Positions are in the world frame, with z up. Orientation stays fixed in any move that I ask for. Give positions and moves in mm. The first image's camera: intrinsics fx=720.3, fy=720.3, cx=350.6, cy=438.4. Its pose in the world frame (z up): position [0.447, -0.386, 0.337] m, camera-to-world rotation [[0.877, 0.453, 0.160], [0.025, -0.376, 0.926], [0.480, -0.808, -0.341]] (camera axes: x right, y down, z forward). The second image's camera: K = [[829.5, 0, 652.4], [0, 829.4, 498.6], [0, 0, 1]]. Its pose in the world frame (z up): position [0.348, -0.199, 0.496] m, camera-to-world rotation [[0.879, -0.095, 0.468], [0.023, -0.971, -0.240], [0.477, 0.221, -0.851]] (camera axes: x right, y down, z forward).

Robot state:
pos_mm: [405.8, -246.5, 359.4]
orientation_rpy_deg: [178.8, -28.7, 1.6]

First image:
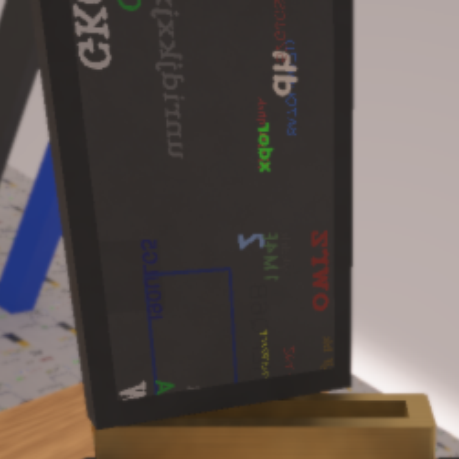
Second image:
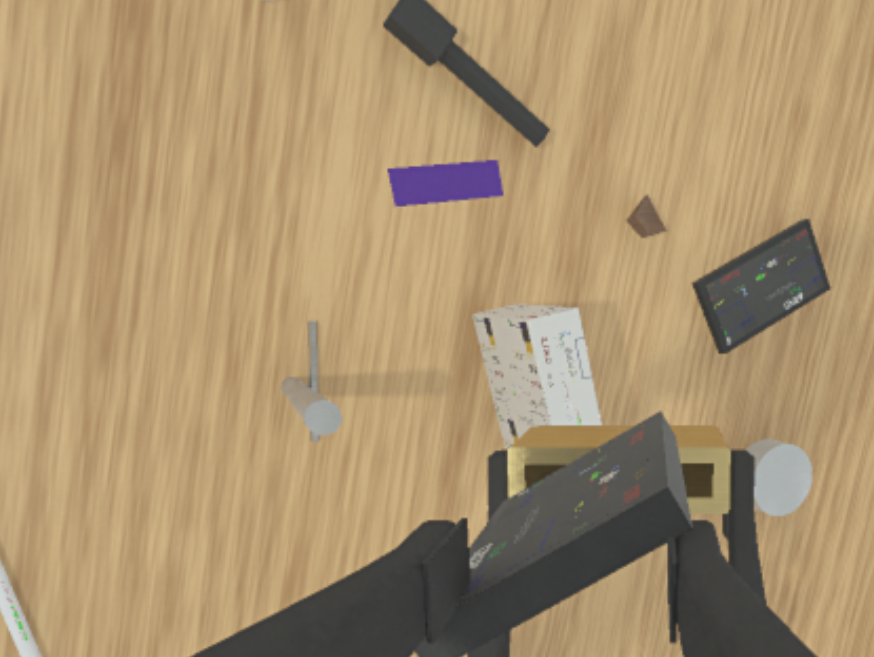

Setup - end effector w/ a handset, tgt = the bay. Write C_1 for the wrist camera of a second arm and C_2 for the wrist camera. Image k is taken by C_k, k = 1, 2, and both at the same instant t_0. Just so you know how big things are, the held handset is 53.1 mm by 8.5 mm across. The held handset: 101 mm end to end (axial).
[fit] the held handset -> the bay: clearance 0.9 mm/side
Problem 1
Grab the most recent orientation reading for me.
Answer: [178.8, -28.7, 1.6]

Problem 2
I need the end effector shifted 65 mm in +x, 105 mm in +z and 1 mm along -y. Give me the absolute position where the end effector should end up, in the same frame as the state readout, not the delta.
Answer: [470.8, -247.5, 464.4]
